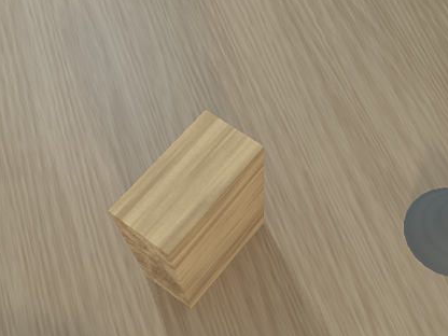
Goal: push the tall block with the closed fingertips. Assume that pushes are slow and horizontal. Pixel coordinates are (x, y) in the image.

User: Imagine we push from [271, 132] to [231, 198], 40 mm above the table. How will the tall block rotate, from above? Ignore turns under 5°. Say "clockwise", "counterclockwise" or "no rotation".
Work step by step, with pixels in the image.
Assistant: In the image, it goes mostly down.
The center of mass is at [197, 217]. Projected to the push's height, it's at [194, 205].
The push's line passes right of the center of mass.
Pushing down, right of the center of mass, turns it clockwise.
Answer: clockwise
